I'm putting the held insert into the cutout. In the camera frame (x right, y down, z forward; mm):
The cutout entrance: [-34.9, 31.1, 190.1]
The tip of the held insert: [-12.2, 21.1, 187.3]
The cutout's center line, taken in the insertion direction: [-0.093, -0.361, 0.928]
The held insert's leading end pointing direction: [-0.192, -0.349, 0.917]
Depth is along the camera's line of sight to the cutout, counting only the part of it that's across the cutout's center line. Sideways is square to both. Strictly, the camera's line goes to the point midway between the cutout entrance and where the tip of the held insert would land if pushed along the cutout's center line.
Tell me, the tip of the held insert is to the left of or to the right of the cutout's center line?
right
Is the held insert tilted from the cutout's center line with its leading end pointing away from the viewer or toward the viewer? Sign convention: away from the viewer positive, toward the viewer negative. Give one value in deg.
1
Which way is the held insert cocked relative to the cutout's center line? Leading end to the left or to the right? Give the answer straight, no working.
left
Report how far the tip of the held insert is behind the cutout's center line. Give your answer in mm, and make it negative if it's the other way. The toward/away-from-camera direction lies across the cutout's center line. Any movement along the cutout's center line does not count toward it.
-12.2
